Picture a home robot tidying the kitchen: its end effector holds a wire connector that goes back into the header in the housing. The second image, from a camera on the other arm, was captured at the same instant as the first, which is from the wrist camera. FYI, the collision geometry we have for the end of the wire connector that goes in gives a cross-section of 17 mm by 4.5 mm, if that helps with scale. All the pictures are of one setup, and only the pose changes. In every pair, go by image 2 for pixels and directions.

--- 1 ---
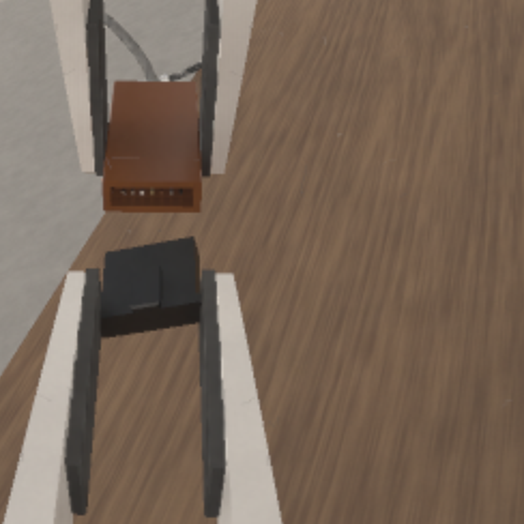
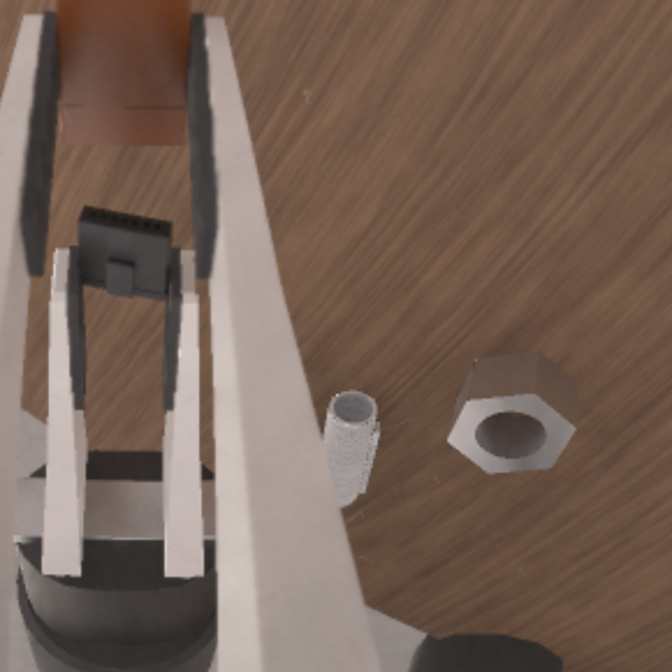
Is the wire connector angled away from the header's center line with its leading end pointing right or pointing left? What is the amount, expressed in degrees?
0.0°
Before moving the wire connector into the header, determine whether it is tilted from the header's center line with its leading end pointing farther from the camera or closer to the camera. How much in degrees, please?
0.0°
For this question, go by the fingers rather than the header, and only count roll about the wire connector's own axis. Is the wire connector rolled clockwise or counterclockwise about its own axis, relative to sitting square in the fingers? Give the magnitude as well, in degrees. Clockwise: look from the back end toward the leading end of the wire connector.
counterclockwise, 14.4°
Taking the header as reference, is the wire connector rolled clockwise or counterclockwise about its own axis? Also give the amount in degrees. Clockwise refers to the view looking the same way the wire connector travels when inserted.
counterclockwise, 14.4°
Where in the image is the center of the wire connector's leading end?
(125, 220)

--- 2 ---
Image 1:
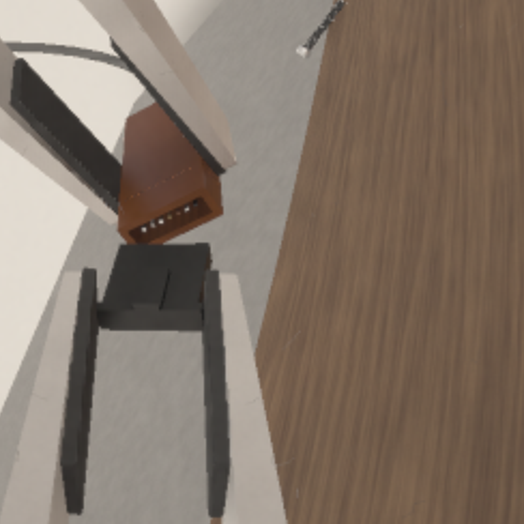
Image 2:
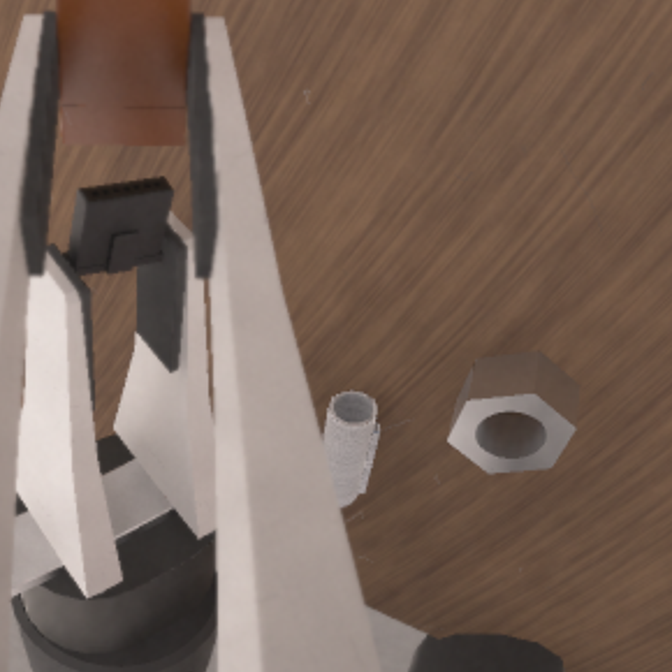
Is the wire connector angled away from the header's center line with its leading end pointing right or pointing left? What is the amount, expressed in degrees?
right, 8.3°
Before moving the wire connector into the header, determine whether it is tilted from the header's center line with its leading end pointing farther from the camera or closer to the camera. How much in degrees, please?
farther, 3.9°
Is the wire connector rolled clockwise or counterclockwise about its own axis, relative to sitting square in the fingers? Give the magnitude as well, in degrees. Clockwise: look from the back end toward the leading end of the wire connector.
counterclockwise, 9.6°
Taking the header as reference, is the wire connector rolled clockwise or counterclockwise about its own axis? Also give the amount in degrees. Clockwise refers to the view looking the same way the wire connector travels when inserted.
clockwise, 23.0°
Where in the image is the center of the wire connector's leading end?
(126, 189)

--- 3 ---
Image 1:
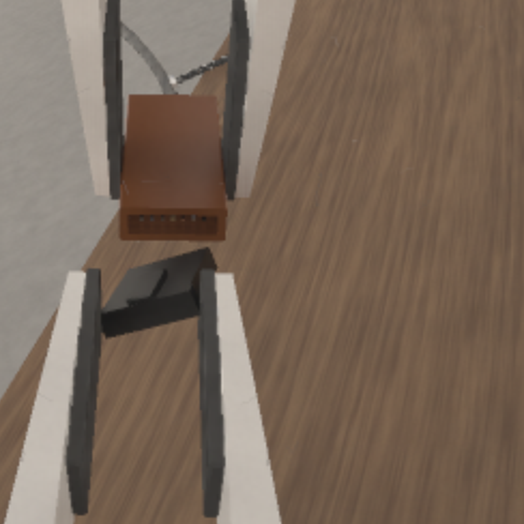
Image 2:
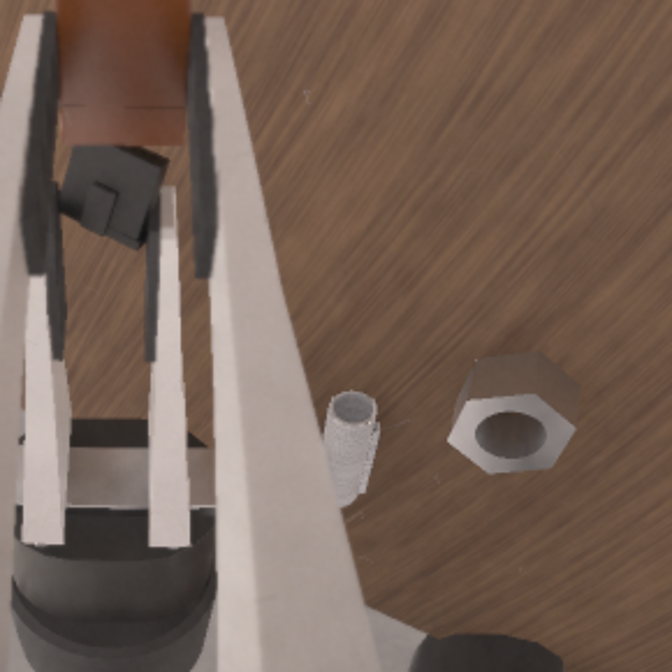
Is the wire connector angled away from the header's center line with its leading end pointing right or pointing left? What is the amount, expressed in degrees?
right, 15.0°
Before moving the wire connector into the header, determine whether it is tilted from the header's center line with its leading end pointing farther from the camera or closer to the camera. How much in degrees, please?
farther, 13.6°
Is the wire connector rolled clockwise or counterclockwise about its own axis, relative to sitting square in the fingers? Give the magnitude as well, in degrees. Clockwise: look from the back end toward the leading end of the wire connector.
counterclockwise, 24.7°
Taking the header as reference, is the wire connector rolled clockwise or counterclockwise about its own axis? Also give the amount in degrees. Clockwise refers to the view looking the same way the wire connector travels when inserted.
counterclockwise, 26.5°
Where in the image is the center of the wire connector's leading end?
(124, 143)
